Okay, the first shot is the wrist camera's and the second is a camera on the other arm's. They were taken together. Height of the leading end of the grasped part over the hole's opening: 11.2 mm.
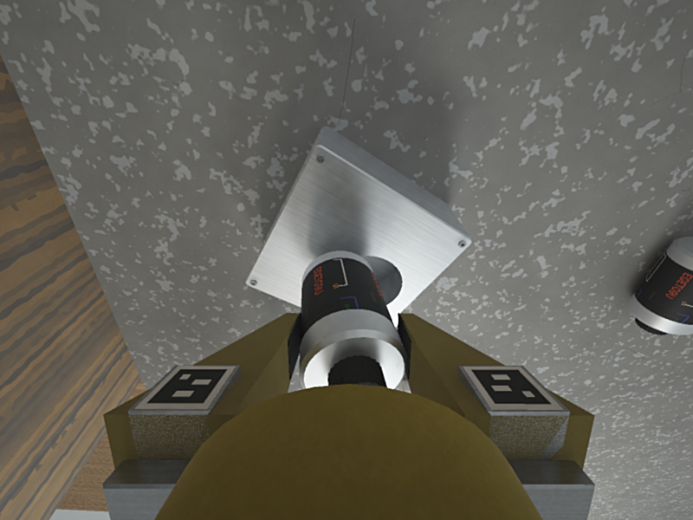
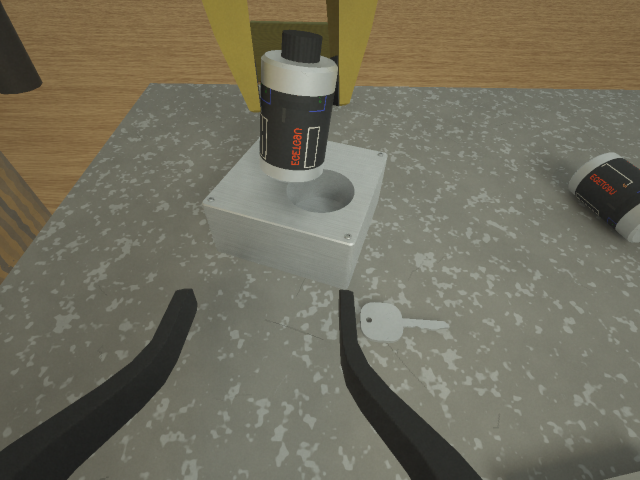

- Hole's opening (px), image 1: (366, 285)
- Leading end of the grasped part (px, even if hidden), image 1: (338, 281)
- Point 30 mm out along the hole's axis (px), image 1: (369, 318)
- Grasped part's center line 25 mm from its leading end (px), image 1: (342, 306)
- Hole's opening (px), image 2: (320, 189)
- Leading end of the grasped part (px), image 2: (291, 168)
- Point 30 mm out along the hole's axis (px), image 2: (321, 152)
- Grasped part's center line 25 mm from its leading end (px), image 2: (294, 134)
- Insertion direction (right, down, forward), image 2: [-0.03, 0.67, 0.74]
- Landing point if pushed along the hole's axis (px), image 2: (291, 181)
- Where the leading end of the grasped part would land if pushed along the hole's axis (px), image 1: (338, 270)
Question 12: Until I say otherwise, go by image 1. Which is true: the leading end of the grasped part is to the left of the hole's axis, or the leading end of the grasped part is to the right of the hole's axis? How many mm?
18.3 mm left
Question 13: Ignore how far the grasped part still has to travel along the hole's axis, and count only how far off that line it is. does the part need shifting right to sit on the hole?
yes
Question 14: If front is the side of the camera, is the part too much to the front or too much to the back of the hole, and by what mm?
Too much to the front, 12.9 mm.
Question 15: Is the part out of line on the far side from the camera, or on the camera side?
On the camera side, 12.9 mm.
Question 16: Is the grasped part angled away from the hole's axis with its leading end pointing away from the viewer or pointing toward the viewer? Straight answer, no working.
Away
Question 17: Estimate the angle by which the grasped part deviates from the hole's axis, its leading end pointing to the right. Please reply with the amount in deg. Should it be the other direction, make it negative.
-8
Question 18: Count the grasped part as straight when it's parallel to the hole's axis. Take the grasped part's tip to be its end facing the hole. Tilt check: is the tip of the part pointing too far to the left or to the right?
left
